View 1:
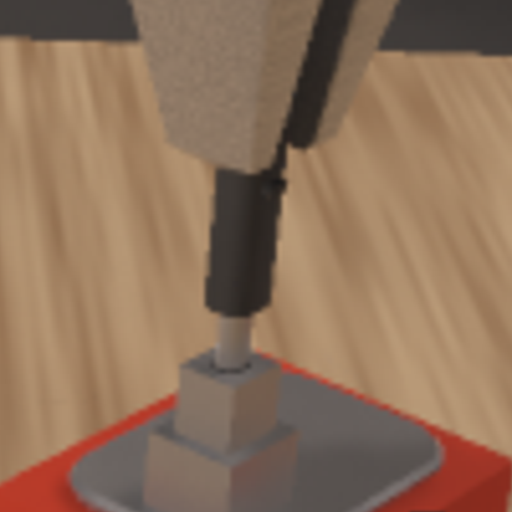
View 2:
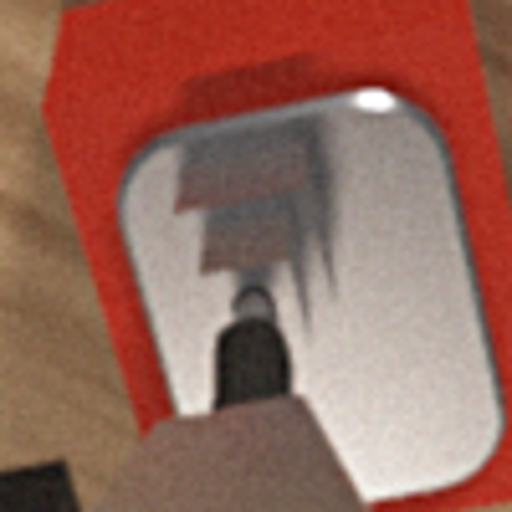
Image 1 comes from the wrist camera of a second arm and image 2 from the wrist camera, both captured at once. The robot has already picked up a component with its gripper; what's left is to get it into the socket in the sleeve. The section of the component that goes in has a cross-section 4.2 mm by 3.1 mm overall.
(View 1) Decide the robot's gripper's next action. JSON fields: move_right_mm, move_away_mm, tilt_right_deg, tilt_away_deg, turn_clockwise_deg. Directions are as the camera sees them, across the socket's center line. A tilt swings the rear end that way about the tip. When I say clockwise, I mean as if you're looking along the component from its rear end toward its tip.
{"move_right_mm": 0.0, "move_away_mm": 0.0, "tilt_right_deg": 0, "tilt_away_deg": 0, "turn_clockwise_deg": 0}
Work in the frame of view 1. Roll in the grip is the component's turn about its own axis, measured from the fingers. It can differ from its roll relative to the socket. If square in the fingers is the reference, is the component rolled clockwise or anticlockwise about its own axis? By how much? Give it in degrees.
0 deg
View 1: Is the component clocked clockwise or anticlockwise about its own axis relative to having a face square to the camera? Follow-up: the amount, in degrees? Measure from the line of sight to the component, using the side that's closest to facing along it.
Hard to tell from this view: somewhere between 61 deg clockwise and 1 deg anticlockwise. A closer look or another angle would help.
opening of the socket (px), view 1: (231, 364)
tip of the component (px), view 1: (231, 362)
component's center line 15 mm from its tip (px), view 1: (243, 239)
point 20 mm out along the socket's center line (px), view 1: (247, 198)
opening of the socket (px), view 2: (255, 312)
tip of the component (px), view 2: (255, 313)
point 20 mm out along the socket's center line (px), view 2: (253, 443)
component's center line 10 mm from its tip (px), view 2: (254, 375)
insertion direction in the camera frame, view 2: [0.05, -0.46, 0.89]
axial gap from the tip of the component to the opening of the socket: 0.1 mm
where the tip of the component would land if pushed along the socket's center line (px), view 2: (255, 312)
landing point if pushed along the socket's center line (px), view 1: (231, 364)
